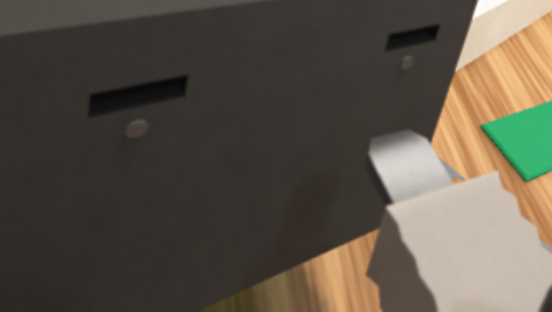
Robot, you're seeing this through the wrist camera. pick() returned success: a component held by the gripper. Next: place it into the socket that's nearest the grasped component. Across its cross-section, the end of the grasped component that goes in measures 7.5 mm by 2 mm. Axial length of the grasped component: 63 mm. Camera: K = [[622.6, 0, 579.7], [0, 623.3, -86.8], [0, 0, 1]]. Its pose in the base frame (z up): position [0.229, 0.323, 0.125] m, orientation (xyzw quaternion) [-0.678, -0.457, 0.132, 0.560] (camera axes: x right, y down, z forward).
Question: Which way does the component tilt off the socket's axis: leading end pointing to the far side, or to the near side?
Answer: far side

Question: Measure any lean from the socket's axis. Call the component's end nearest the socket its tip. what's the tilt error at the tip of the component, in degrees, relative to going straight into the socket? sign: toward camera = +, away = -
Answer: -4.1°

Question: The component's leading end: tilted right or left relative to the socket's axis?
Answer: right

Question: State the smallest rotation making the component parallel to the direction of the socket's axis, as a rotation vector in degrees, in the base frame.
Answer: [0, 0, 6]

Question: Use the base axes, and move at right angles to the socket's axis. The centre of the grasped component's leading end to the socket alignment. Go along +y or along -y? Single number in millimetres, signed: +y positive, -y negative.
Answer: +8.9

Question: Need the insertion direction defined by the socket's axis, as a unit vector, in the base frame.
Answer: [-0.99, -0.17, 0.00]

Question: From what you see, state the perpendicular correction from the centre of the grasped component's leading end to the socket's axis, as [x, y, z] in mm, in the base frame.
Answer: [-1.5, 8.9, 4.9]
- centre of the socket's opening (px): (413, 37)
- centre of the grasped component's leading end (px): (389, 138)
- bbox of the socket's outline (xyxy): [383, 23, 440, 52]
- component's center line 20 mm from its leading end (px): (464, 275)
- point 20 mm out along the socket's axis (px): (496, 131)
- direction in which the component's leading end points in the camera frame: [-0.59, -0.47, 0.65]
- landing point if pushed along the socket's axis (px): (346, 79)
